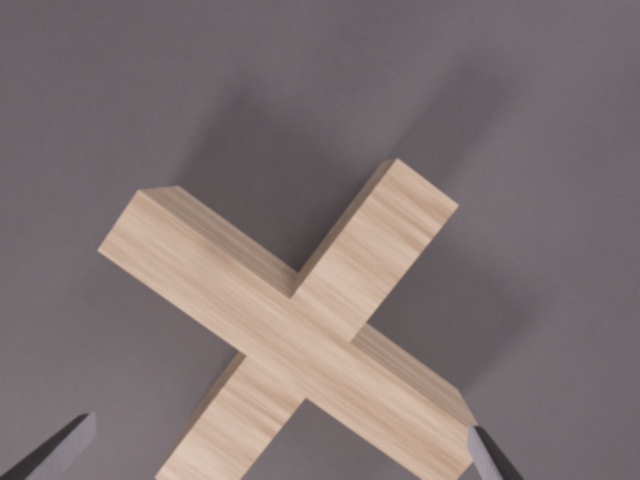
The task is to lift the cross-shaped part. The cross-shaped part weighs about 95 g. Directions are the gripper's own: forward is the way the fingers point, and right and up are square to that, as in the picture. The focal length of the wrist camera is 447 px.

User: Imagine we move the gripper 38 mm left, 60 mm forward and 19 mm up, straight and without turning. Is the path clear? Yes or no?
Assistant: No

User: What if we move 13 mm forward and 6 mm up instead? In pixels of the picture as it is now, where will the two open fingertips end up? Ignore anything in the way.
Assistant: (121, 372) and (453, 382)

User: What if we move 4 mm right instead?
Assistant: (112, 423) and (484, 435)

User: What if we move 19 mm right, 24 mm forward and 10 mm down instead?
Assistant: (207, 409) and (506, 418)
